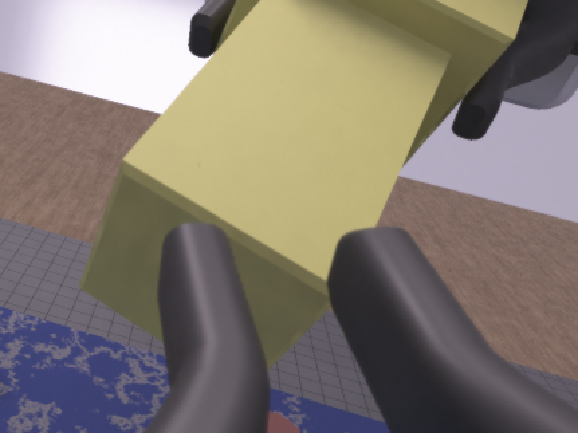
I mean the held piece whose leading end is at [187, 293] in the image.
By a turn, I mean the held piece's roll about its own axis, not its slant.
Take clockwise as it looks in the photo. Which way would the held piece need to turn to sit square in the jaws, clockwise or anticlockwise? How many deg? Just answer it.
anticlockwise, 13°
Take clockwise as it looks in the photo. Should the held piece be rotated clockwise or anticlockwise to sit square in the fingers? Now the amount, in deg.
anticlockwise, 13°
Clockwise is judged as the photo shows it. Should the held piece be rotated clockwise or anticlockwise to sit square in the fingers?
anticlockwise
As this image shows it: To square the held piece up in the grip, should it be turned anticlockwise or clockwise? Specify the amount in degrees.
anticlockwise, 13°
